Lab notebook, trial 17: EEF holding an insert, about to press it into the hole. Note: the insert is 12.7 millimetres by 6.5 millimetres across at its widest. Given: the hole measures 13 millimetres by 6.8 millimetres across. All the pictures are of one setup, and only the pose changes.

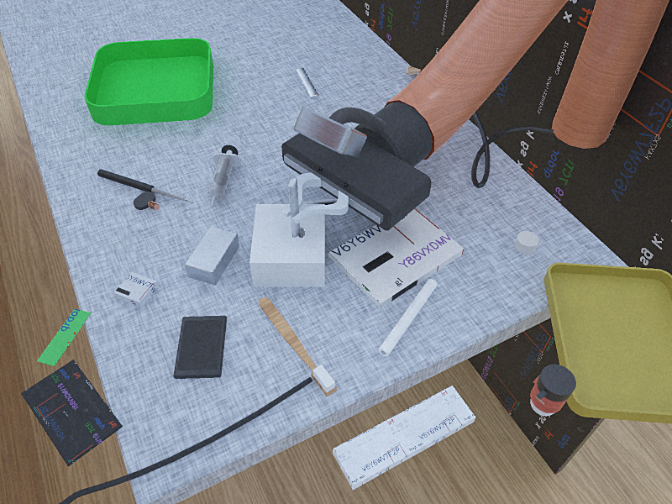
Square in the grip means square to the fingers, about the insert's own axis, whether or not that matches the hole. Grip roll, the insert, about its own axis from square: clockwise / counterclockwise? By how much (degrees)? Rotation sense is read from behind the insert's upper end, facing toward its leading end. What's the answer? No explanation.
19 degrees counterclockwise

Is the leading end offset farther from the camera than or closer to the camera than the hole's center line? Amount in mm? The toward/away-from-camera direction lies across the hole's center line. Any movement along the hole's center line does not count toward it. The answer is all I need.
1.1 mm closer
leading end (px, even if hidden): [296, 233]

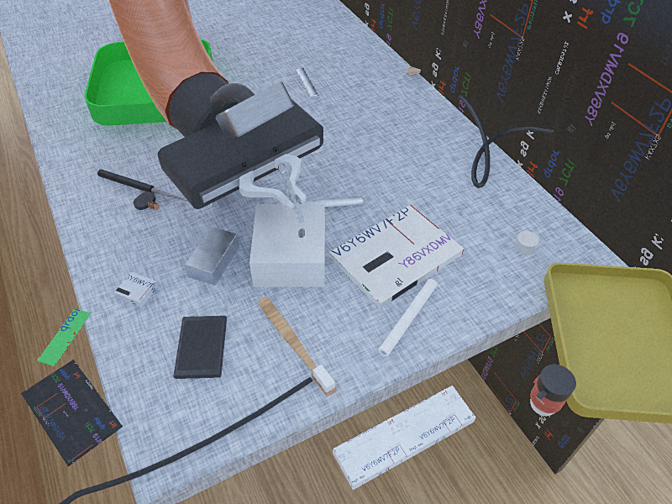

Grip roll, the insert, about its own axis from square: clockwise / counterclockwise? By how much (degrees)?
26 degrees clockwise

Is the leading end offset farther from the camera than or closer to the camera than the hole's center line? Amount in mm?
10.3 mm closer
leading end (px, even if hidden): [300, 219]

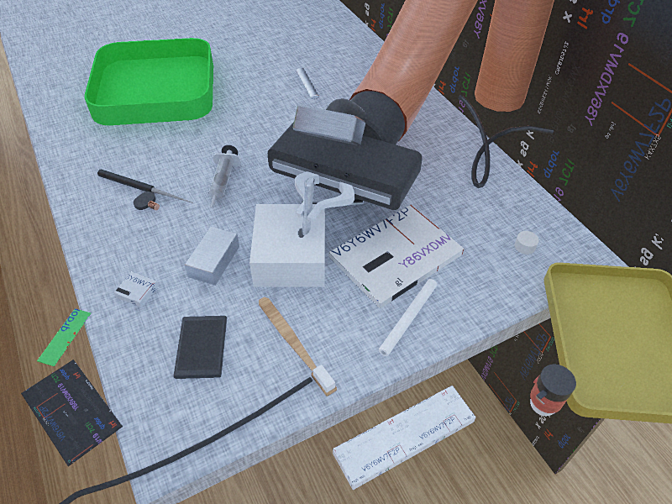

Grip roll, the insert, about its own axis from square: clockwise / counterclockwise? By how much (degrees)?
2 degrees clockwise

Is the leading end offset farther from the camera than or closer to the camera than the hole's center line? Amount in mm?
1.3 mm farther
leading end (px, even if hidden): [306, 231]

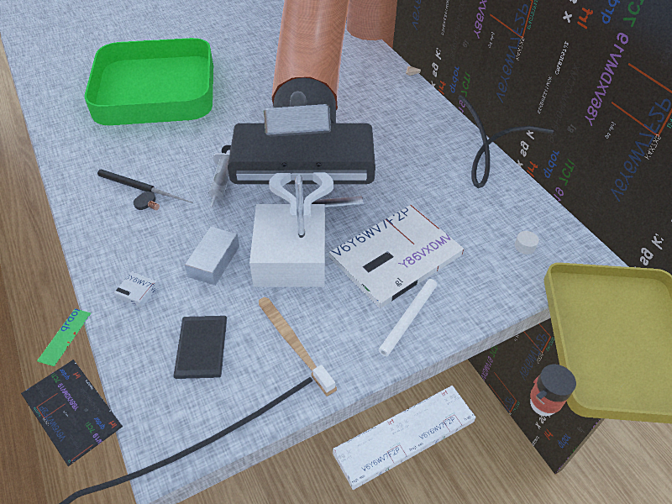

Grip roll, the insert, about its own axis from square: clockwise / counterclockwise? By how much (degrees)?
0 degrees

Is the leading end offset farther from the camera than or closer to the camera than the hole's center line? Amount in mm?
0.0 mm
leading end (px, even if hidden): [301, 231]

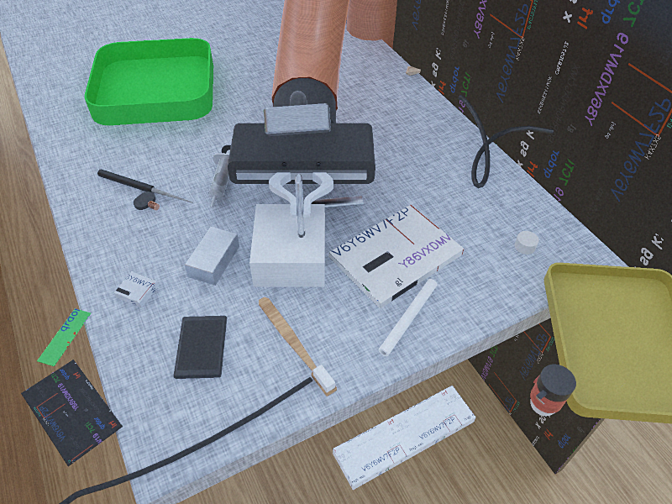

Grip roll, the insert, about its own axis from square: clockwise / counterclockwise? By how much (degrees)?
0 degrees

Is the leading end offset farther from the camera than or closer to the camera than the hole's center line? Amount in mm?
0.1 mm closer
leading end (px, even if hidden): [301, 230]

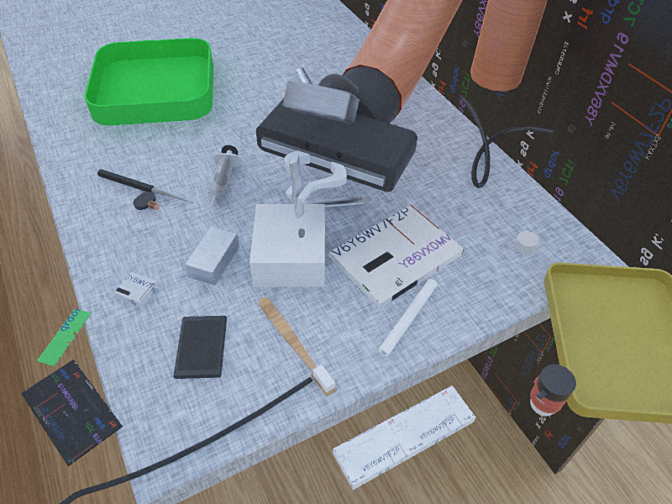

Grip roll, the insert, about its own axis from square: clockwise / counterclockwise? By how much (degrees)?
6 degrees clockwise

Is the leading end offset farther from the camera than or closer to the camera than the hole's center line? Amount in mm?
2.9 mm closer
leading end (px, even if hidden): [299, 214]

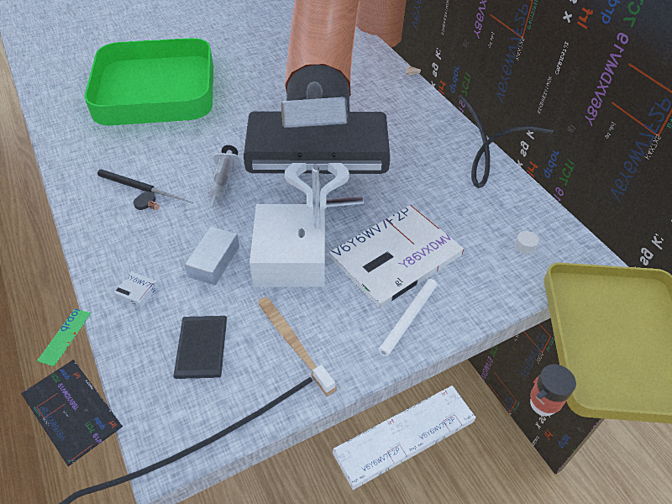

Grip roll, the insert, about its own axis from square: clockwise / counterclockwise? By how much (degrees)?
8 degrees counterclockwise

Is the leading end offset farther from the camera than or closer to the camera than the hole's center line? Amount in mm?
5.8 mm farther
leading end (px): [317, 226]

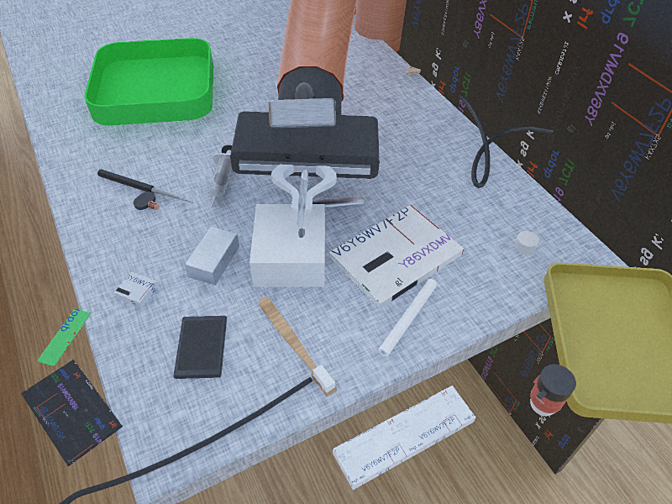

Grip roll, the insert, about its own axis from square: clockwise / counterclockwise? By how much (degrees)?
0 degrees

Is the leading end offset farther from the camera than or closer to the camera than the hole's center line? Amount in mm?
3.8 mm farther
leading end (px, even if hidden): [300, 223]
